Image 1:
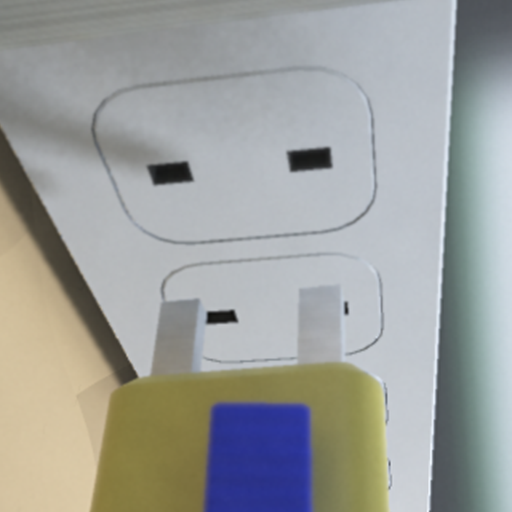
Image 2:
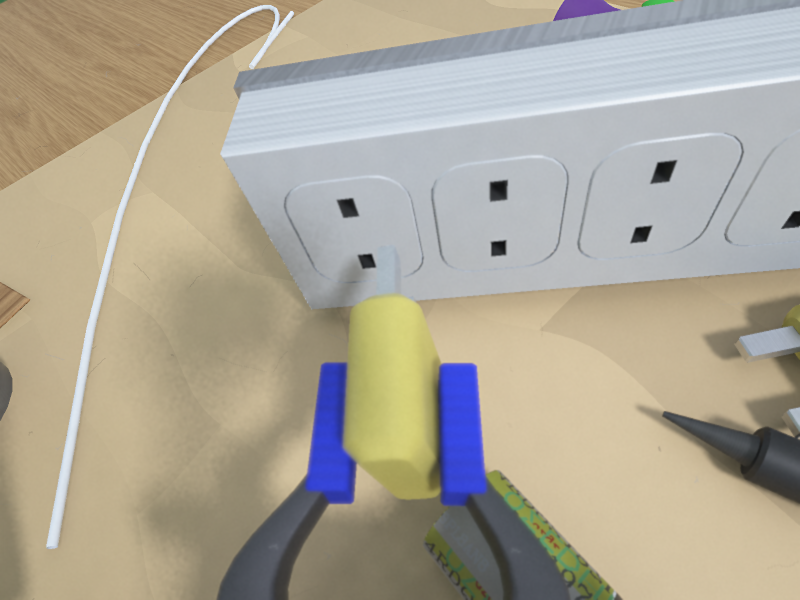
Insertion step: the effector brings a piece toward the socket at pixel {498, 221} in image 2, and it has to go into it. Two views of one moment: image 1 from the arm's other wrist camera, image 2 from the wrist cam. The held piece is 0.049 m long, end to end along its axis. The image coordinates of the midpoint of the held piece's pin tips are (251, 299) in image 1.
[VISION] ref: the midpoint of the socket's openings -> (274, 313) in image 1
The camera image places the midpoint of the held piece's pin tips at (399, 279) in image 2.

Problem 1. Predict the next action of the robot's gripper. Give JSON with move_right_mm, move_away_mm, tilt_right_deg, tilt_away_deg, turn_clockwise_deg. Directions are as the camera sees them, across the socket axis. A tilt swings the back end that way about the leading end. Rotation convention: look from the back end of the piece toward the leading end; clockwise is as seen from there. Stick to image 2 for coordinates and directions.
{"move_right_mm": 26.4, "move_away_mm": -0.7, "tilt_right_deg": -1, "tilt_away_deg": -1, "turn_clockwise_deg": 3}

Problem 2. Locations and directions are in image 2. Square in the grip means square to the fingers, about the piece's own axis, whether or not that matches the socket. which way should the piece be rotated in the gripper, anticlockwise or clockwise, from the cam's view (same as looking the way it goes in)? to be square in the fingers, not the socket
clockwise

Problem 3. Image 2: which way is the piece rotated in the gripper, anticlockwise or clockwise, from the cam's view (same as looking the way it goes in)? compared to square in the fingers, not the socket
anticlockwise

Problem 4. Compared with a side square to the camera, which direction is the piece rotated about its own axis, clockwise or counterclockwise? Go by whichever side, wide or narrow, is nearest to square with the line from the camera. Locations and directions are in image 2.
counterclockwise
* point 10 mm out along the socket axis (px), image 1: (273, 355)
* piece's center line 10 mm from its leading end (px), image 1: (248, 353)
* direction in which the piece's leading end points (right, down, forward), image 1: [0.04, -0.84, 0.54]
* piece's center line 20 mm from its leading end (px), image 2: (400, 349)
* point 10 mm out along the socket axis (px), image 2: (502, 250)
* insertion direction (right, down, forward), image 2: [0.01, -0.82, 0.57]
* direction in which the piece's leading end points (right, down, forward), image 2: [-0.01, -0.83, 0.55]
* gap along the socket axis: 17 mm
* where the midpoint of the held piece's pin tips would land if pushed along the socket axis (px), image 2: (400, 230)
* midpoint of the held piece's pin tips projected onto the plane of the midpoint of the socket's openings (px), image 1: (255, 220)

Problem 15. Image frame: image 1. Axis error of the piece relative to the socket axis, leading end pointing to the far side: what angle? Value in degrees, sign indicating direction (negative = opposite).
-1

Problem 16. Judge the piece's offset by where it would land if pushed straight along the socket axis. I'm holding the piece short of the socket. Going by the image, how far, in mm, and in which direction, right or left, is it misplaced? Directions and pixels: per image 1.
4 mm, left

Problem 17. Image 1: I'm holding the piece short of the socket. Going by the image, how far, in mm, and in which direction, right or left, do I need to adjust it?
4 mm, right

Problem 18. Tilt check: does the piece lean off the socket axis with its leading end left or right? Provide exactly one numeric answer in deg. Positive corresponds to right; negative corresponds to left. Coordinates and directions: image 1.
1

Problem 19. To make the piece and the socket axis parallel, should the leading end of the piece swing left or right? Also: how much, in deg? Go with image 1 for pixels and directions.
1° left
